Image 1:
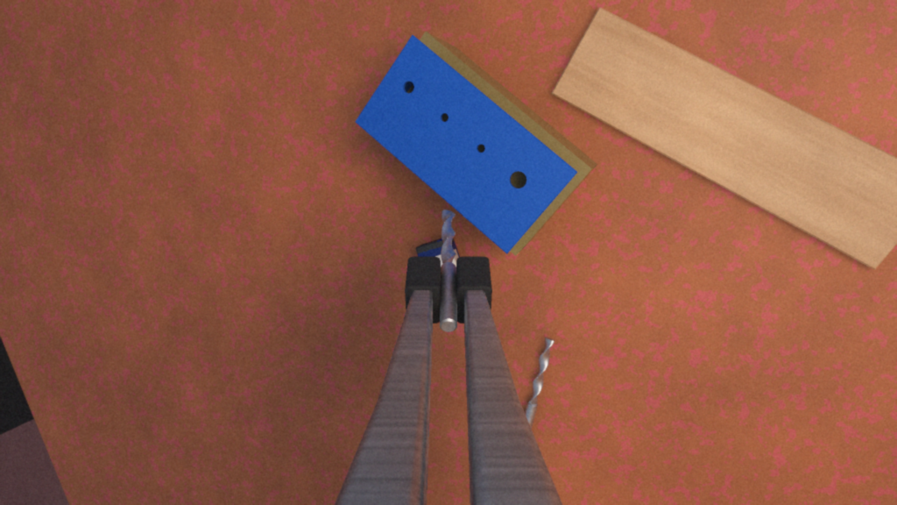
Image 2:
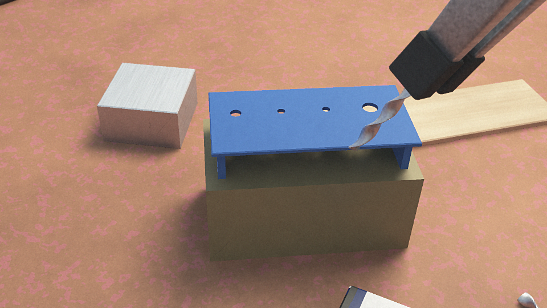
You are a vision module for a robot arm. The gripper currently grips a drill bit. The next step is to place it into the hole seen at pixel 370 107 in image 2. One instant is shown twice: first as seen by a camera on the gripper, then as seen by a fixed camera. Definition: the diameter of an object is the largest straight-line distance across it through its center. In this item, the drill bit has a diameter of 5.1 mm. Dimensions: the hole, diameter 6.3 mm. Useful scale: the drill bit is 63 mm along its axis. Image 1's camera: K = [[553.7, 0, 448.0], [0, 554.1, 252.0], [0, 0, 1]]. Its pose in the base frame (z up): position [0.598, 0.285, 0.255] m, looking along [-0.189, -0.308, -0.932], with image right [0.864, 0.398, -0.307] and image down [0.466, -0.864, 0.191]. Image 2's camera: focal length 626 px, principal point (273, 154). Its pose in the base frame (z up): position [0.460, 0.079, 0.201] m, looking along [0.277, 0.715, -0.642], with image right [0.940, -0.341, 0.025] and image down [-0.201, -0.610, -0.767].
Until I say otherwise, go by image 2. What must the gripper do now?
Tilt the drill bit's rear end 29.0 deg left, pivoting on its leading end. Shift the drill bit 4 mm right and 29 mm to the far side. Then slide it straight in.
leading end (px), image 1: (448, 213)
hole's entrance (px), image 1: (518, 179)
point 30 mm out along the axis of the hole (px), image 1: (499, 186)
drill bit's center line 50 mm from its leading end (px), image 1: (448, 297)
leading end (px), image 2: (353, 148)
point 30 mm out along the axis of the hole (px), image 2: (380, 40)
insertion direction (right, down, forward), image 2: [-0.03, 0.77, 0.64]
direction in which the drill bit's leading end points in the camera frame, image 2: [-0.50, 0.61, 0.62]
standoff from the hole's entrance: 1 mm
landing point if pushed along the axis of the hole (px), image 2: (353, 150)
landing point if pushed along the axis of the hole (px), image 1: (449, 212)
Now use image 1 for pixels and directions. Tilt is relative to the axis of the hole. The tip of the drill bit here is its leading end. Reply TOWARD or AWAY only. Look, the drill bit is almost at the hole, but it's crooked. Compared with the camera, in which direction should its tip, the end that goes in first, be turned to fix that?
TOWARD
